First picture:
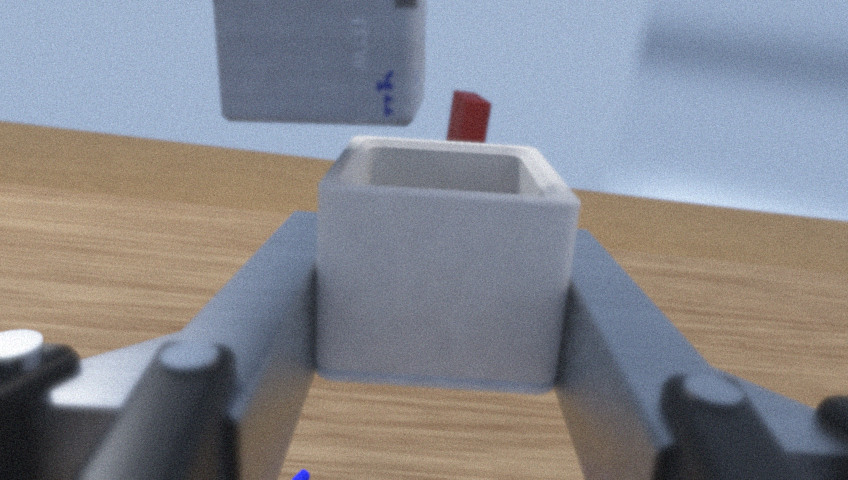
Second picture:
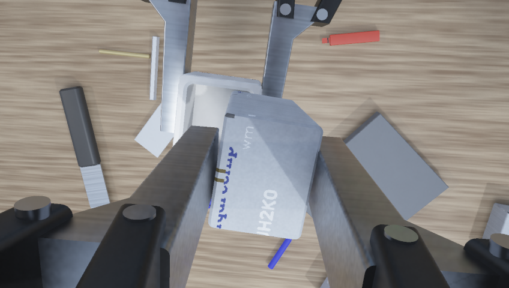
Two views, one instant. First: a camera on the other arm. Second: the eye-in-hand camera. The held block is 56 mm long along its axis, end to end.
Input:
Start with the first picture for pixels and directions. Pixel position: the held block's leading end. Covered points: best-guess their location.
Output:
(336, 110)

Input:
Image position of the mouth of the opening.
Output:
(446, 162)

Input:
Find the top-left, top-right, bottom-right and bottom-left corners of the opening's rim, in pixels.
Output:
(370, 139), (519, 148), (552, 194), (346, 181)

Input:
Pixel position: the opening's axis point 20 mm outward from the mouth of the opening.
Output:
(457, 26)

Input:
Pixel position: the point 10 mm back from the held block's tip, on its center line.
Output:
(335, 40)

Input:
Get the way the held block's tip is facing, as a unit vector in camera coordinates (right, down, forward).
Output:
[-0.02, 0.95, 0.31]

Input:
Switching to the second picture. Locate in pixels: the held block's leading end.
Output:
(256, 134)

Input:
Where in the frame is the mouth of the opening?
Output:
(215, 127)

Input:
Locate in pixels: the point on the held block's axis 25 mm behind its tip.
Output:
(259, 149)

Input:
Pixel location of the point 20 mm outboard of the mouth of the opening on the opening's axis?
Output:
(209, 137)

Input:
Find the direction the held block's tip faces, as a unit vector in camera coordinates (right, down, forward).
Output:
[-0.02, -0.23, 0.97]

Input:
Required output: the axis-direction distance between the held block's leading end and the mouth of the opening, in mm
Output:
7

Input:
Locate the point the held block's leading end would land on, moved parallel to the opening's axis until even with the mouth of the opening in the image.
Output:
(256, 130)

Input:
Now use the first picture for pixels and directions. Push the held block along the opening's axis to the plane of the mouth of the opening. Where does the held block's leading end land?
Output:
(335, 156)

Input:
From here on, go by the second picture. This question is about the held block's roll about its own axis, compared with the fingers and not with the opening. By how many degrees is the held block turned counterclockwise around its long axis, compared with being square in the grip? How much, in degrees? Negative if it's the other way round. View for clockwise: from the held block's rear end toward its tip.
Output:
-5

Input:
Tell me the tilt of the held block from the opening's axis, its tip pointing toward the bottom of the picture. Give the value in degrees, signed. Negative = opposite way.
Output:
0

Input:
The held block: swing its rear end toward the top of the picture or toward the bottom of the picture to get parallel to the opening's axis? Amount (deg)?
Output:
0°

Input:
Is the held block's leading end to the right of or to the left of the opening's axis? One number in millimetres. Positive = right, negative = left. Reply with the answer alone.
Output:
17

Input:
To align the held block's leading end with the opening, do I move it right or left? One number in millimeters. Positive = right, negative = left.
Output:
-17

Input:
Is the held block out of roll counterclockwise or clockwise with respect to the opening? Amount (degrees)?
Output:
2° clockwise

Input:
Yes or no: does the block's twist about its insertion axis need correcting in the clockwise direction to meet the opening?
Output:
No

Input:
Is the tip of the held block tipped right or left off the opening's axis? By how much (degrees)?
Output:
2° left

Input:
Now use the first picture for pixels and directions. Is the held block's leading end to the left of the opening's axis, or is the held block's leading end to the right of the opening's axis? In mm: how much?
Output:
17 mm left

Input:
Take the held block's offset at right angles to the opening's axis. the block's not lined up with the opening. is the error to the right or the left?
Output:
to the left
